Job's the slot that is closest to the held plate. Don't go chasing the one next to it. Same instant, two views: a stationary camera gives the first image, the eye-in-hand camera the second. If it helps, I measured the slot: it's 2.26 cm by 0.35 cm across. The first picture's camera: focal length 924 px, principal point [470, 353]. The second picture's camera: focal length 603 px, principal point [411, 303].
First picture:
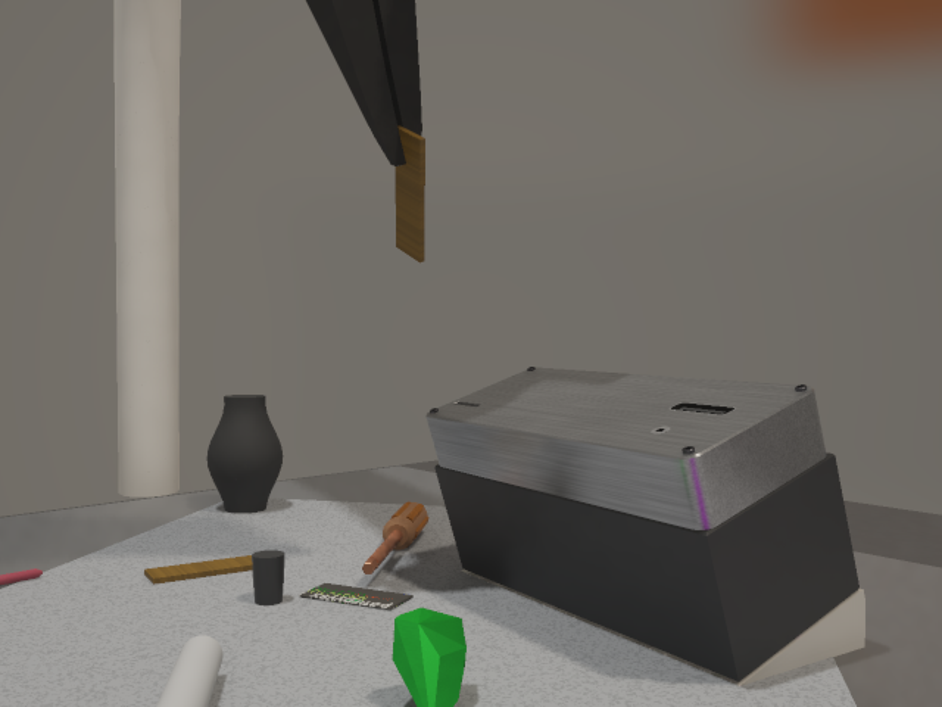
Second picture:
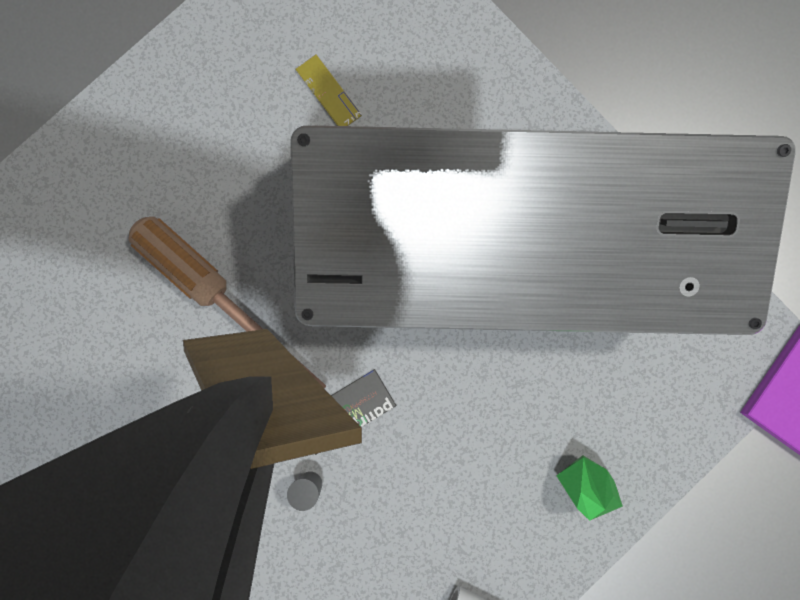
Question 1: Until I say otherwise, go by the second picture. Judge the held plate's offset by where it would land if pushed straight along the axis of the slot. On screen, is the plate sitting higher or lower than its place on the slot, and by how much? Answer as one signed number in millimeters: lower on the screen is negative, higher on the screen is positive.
+1 mm
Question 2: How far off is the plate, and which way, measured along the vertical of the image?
1 mm toward the top
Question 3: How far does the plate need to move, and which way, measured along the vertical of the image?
1 mm toward the bottom
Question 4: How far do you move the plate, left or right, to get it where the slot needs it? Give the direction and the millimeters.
19 mm right
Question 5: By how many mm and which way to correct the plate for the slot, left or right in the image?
19 mm right
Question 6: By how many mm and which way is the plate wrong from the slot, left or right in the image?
19 mm left
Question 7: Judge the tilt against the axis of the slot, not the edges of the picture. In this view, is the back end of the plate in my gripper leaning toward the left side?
No
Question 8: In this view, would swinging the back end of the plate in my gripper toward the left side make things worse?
No
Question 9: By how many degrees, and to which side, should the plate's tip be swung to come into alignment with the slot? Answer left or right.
27 degrees, right
